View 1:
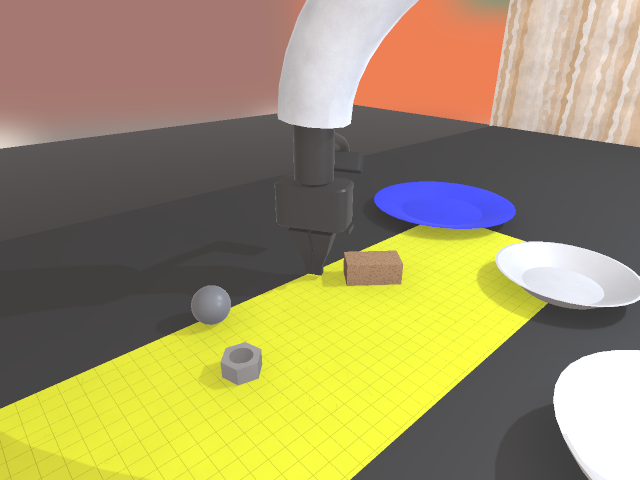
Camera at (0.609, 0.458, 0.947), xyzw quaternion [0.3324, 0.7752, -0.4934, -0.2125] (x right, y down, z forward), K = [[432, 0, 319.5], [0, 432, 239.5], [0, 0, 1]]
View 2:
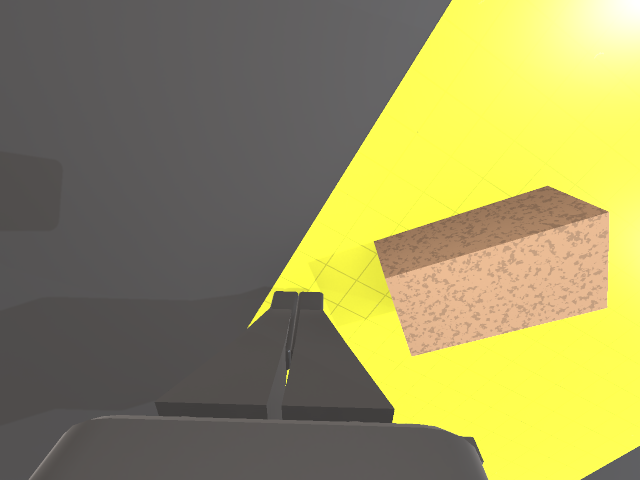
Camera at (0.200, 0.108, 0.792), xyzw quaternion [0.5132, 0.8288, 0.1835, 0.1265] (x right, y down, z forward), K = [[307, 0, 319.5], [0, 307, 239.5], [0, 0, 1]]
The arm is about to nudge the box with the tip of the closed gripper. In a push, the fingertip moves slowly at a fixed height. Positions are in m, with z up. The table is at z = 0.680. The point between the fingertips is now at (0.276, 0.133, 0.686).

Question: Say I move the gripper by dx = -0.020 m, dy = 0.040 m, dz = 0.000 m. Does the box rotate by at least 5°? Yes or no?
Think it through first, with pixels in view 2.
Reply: The push goes from (298, 300) to (405, 300).
In view 2, it goes mostly right.
The center of mass is at (479, 271). Projected to the push's height, it's at (470, 261).
The push's line passes below the center of mass.
Pushing right, below the center of mass, turns it counterclockwise.
Answer: Yes
